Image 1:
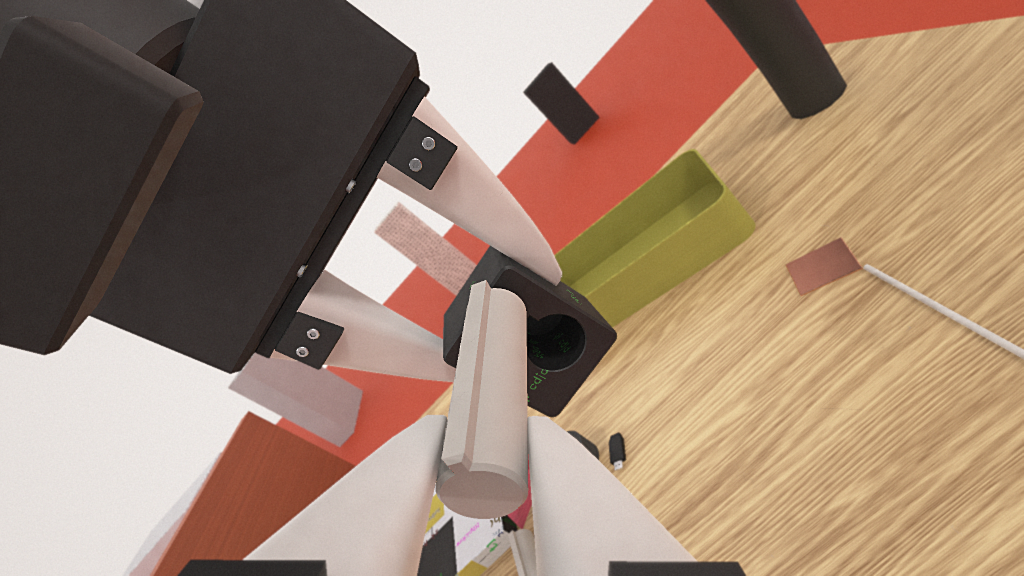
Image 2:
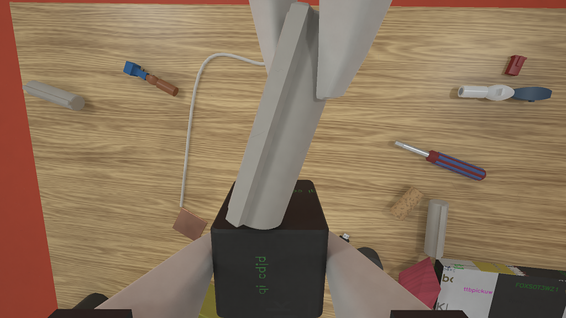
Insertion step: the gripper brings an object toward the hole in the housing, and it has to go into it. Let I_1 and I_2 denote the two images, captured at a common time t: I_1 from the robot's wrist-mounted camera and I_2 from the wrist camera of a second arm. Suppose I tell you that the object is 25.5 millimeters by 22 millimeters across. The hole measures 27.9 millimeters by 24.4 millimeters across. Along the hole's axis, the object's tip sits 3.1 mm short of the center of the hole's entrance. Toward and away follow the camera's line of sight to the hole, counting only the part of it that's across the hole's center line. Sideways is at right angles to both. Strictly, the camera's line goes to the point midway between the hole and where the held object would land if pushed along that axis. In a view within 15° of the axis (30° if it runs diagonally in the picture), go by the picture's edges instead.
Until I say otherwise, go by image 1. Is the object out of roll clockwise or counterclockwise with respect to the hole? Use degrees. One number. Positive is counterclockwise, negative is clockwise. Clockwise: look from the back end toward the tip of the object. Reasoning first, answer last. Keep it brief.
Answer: Across its tip, its midline runs from (473, 319) to (520, 302)
Matched to the hole, that would run from (482, 327) to (511, 293)
So it's rolled about 31° clockwise
Final answer: -31
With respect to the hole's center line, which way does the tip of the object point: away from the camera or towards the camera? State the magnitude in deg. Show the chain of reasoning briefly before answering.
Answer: Tip at (496, 311)
50 mm back along its center line: (487, 418)
If it were straight, that would be at (517, 379)
The difference has a component of 29.0 px away from the camera
At about 3.19 px/mm, that's 29.0 / 3.19 = 9.1 mm
Its back end leans asin(9.1 / 50) = 10° that way, so its tip points towards the camera
Final answer: 10° towards
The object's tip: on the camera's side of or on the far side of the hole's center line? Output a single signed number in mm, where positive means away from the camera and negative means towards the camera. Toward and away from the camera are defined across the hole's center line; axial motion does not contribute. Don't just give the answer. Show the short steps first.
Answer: Image 1: tip at (496, 311), hole at (555, 343)
Image 2: tip at (254, 214), hole at (260, 193)
Let g be the gap along the axis, d the offset away from image 1's camera, and s the offset to the right in image 1
s ≈ -15.7 mm
In image 1 it looks -20.6 mm out along the axis: 0.48 g + 0.87 d + 0.08 s = -20.6
In image 2 it looks -8.6 mm out along the axis: 0.92 g + 0.31 d + 0.25 s = -8.6
Solving: g = 3.0 mm, d = -23.9 mm
Final answer: -23.9
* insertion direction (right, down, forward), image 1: [-0.15, -0.32, 0.94]
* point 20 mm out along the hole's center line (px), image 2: (260, 155)
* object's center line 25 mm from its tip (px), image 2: (274, 157)
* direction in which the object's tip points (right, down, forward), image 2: [-0.32, 0.92, 0.24]
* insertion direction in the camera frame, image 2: [-0.02, 0.96, 0.28]
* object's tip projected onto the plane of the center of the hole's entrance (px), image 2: (254, 221)
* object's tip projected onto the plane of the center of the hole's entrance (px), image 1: (495, 308)
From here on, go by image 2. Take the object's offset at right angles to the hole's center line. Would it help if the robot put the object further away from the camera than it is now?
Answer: Yes
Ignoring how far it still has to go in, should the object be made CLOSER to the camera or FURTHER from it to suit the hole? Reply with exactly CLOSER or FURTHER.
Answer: FURTHER
